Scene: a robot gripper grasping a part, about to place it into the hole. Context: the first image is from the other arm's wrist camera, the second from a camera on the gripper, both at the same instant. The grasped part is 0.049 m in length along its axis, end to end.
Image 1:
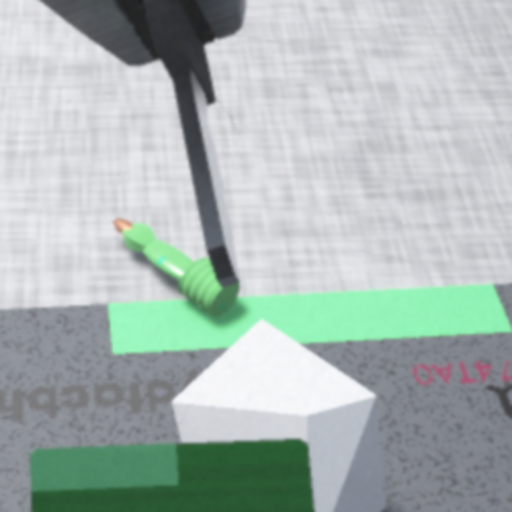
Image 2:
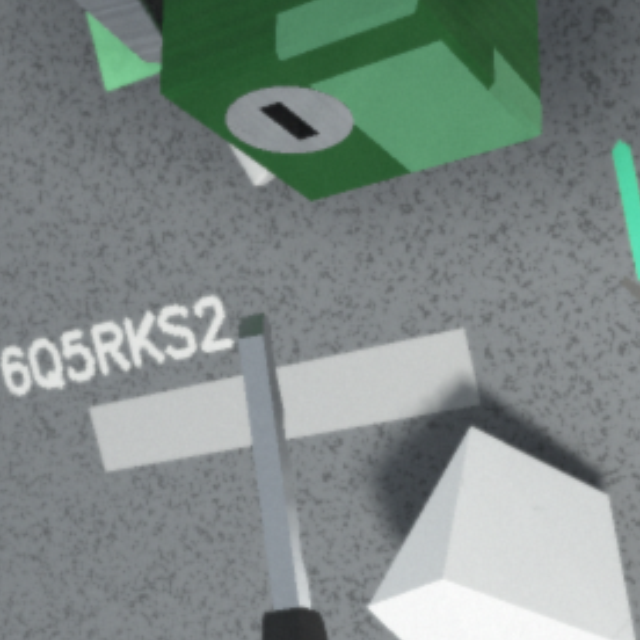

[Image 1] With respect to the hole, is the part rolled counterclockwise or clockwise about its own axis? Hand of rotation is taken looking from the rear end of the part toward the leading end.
Clockwise
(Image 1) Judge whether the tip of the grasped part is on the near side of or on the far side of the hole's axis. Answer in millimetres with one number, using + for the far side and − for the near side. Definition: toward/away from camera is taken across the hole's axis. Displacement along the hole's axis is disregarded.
-0.2
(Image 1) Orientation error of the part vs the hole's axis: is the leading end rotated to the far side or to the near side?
Near side
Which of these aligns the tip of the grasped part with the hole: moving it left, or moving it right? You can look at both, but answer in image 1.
Left
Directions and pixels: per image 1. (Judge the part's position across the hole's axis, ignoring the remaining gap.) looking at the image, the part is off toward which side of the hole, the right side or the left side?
the right side
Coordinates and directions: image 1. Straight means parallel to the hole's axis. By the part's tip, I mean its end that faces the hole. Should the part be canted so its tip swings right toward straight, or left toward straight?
Left
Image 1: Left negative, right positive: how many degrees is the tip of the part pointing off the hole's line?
6°
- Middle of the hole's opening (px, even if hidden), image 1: (212, 458)
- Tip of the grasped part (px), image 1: (228, 281)
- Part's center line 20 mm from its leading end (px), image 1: (200, 144)
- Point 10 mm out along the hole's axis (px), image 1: (206, 375)
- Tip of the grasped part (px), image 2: (254, 318)
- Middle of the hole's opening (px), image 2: (289, 121)
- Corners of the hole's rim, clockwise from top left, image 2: (257, 108), (279, 100), (320, 133), (299, 140)
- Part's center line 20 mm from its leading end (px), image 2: (280, 511)
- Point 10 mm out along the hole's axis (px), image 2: (288, 208)
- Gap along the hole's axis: 21.5 mm
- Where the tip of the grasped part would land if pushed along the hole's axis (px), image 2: (259, 126)
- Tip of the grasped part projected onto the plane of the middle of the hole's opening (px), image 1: (242, 456)
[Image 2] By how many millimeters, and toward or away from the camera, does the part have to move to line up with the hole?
1.4 mm toward the camera.
